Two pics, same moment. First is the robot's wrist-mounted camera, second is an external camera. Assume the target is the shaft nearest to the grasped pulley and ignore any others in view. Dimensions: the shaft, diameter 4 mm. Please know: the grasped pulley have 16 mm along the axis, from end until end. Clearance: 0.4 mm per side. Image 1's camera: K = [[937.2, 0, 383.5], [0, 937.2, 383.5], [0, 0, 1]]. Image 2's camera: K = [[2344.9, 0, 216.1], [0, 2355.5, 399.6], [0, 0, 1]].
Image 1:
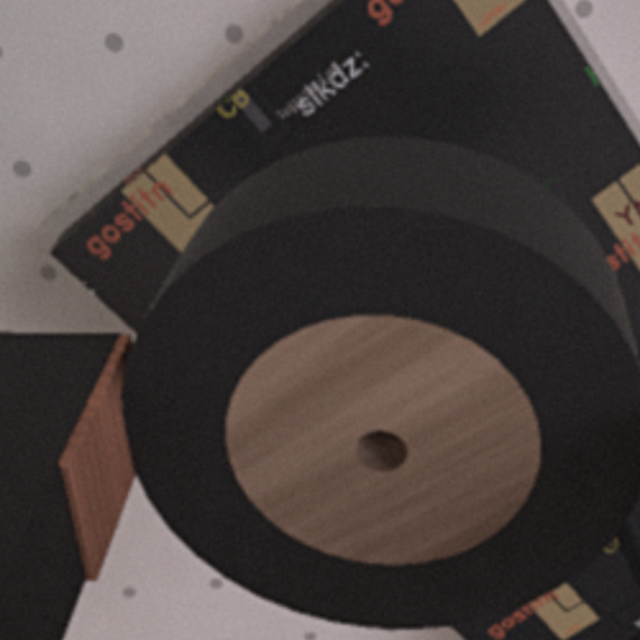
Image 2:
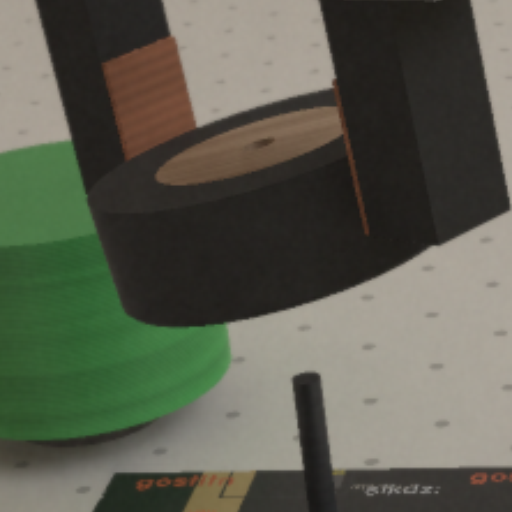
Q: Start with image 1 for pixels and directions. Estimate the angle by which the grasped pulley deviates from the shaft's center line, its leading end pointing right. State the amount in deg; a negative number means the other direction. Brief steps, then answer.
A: Leading end at [394, 355]
10 mm back along its center line: [386, 411]
If it were straight, that would be at [405, 404]
The difference has a component of 19.5 px left
At about 10.37 px/mm, that's 19.5 / 10.37 = 1.9 mm
Its rear end leans asin(1.9 / 10) = 11° that way, so its leading end points right
Answer: +11
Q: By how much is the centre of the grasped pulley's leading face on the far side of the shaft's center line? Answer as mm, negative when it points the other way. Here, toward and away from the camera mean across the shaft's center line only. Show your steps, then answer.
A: Image 1: leading end at [394, 355], shaft at [426, 330]
Image 2: leading end at [292, 257], shaft at [306, 377]
Let g be the gap along the axis, d the offset away from image 1's camera, and s the offset to the right in image 1
s ≈ -4.3 mm
In image 1 it looks 1.6 mm out along the axis: 0.47 g + 0.88 d + 0.04 s = 1.6
In image 2 it looks 16.3 mm out along the axis: 0.92 g - 0.32 d - 0.25 s = 16.3
Solving: g = 14.5 mm, d = -5.8 mm
Answer: -5.8
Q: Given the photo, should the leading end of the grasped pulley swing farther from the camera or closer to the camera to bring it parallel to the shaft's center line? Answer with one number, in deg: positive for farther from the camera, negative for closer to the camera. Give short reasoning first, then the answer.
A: Leading end at [394, 355]
10 mm back along its center line: [386, 411]
If it were straight, that would be at [405, 404]
The difference has a component of 3.0 px farther from the camera
At about 8.8 px/mm, that's 3.0 / 8.8 = 0.3 mm
Its rear end leans asin(0.3 / 10) = 2° that way, so its leading end points closer to the camera
Answer: +2
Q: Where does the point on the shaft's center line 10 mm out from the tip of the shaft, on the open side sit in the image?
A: [438, 370]
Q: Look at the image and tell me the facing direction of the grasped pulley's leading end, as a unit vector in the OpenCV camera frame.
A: [0.08, -0.57, 0.82]
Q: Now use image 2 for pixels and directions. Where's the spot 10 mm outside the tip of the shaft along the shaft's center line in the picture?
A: [297, 309]
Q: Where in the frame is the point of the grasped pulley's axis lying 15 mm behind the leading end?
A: [260, 152]
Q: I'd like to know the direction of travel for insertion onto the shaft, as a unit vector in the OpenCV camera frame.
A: [0.13, 0.91, 0.40]
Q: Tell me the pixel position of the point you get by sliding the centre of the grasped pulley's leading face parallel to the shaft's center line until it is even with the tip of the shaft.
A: [305, 356]
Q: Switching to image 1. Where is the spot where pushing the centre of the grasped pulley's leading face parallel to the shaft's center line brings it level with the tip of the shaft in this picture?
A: [381, 297]
